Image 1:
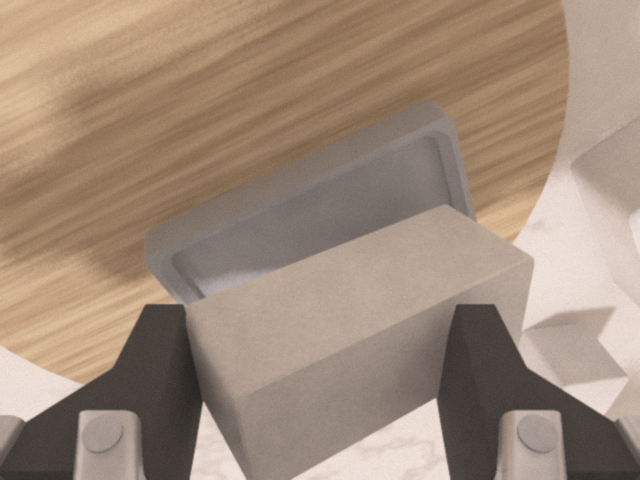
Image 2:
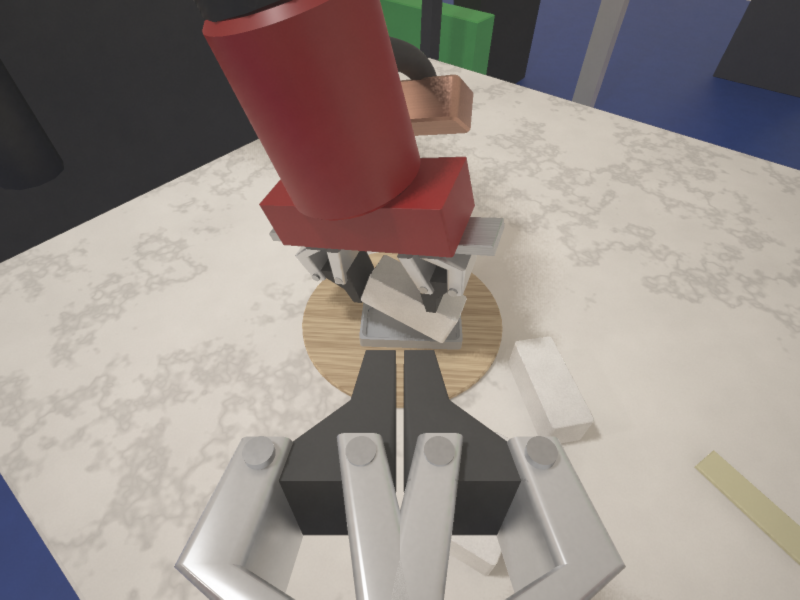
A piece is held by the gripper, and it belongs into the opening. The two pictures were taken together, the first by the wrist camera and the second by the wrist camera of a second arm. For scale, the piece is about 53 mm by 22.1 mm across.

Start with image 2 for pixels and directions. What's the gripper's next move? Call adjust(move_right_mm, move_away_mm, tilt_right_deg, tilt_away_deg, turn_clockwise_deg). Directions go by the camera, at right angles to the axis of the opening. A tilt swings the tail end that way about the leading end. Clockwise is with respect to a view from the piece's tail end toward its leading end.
adjust(2.4, 2.0, -17, 0, -19)

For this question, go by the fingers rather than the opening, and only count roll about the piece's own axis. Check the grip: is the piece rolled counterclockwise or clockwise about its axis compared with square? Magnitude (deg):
Counterclockwise, 4 degrees

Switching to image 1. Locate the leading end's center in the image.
(331, 298)

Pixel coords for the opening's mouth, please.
(322, 243)

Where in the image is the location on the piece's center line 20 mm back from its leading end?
(400, 367)

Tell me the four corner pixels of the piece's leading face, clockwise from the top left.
(178, 306), (449, 200), (442, 292), (203, 405)

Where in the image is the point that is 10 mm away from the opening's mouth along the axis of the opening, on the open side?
(337, 277)

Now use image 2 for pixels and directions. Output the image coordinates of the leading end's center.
(407, 310)

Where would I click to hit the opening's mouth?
(411, 320)

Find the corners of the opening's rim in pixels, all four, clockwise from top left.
(368, 305), (455, 307), (456, 337), (365, 334)

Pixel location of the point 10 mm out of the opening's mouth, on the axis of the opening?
(411, 310)

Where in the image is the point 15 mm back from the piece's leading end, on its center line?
(416, 293)

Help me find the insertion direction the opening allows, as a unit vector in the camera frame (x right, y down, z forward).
[-0.01, 0.67, 0.74]

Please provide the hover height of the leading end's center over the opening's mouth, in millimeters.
12.2 mm

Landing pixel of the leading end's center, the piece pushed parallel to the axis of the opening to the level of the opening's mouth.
(407, 323)

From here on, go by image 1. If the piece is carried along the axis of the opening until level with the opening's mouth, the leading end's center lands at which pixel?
(315, 255)
